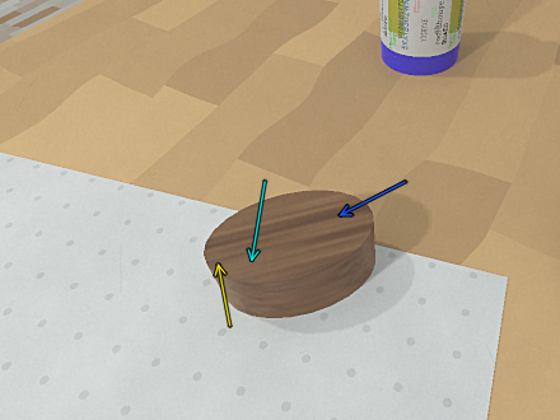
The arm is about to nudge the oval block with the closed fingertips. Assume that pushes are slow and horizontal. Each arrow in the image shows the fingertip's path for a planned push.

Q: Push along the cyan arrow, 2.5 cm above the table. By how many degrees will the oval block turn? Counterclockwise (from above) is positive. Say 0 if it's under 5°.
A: 43
